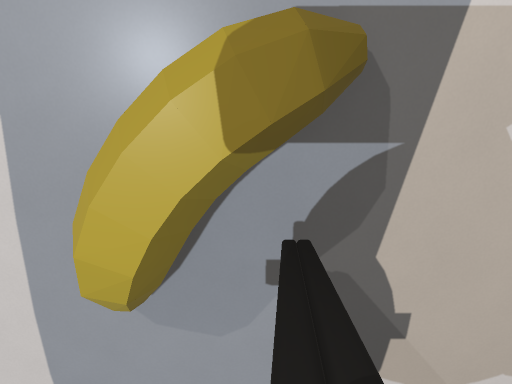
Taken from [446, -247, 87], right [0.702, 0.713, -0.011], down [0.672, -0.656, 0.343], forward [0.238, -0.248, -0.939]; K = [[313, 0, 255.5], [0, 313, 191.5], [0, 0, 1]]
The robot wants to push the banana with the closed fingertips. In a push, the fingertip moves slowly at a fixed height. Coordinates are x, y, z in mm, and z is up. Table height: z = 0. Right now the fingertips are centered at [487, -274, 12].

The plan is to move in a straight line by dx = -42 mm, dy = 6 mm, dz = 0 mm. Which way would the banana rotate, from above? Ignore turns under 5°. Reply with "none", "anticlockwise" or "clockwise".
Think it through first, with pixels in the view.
The push goes from [294, 261] to [193, 136].
In the view, it goes mostly up.
The center of mass is at [182, 169].
The push's line passes right of the center of mass.
Pushing up, right of the center of mass, turns it counterclockwise.
Answer: anticlockwise

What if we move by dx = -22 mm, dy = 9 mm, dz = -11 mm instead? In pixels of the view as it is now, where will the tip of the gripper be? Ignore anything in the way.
[261, 172]

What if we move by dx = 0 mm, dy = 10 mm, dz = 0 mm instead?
[322, 238]

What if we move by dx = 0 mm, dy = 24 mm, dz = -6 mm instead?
[357, 196]
